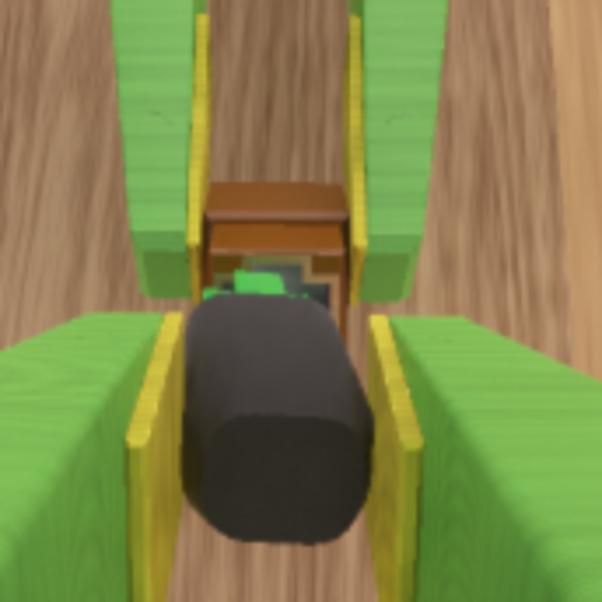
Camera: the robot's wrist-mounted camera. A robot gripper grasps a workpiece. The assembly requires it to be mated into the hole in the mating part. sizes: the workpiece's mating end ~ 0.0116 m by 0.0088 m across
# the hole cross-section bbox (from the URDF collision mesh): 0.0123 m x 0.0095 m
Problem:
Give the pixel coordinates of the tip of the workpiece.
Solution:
(253, 320)

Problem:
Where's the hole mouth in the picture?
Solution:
(276, 314)

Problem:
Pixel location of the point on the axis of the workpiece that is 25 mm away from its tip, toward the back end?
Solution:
(265, 384)

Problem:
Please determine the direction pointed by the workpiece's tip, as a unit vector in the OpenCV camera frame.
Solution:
[-0.06, -0.19, 0.98]

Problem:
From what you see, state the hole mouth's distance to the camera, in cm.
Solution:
16.2 cm

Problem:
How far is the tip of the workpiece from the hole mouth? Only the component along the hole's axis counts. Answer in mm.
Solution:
Can't tell exactly when looking along the axis: roughly 0 to 9 mm. A side view would help.

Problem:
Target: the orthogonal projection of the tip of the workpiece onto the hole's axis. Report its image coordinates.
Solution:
(276, 319)

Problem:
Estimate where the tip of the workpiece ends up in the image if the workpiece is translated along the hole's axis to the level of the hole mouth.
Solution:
(253, 315)

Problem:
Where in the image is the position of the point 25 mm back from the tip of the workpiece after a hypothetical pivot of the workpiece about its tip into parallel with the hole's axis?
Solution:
(250, 385)

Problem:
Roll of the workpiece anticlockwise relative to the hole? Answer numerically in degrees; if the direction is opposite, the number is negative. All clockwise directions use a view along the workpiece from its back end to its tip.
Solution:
-4

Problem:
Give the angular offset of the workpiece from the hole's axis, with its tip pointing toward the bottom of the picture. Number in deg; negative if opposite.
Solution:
0

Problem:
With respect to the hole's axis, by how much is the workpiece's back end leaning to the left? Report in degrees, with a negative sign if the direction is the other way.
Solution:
-3

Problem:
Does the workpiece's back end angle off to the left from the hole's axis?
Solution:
No
